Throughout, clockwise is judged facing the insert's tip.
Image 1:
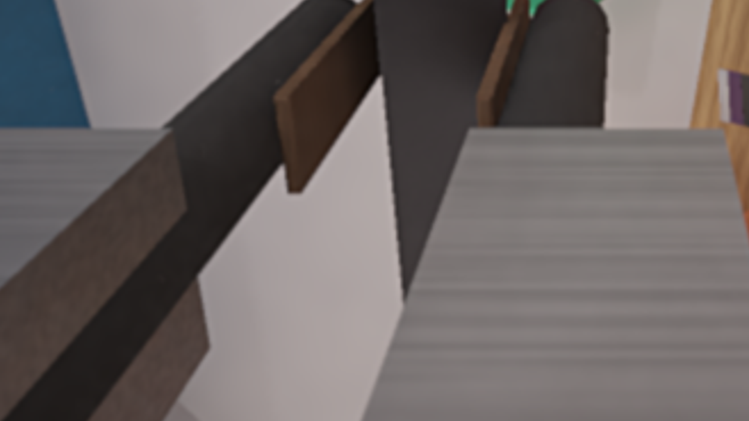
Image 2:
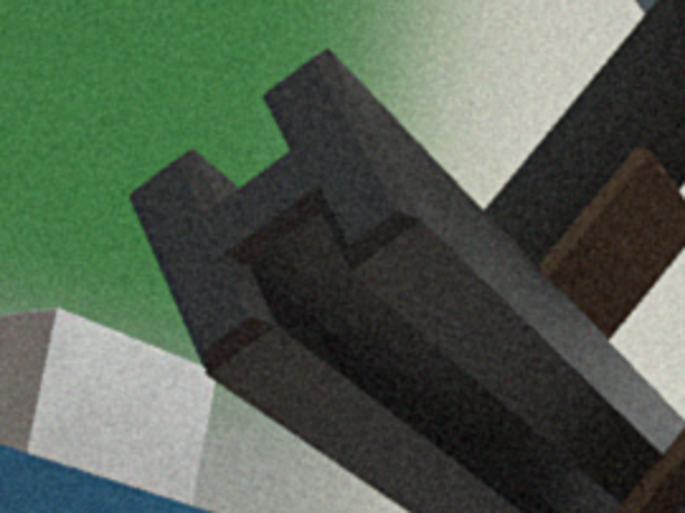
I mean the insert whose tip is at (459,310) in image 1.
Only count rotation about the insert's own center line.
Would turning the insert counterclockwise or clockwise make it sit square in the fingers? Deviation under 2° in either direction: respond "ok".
Counterclockwise

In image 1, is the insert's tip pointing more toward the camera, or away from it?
Away

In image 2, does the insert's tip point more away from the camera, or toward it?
Toward

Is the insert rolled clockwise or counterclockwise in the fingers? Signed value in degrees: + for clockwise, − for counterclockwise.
19
